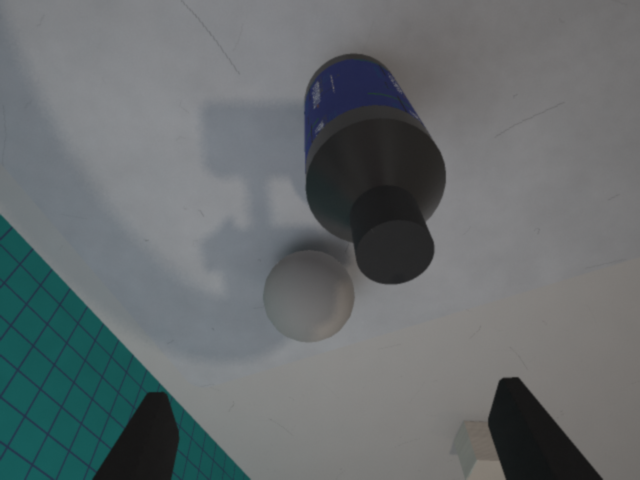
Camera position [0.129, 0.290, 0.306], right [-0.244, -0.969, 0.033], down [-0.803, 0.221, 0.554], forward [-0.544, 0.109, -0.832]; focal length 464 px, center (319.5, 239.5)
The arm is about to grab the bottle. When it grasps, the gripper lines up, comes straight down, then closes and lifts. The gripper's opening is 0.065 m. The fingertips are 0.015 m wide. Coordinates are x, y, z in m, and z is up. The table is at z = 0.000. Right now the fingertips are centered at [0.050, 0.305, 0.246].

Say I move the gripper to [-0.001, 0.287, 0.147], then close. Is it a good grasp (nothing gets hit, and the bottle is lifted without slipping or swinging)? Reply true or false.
false
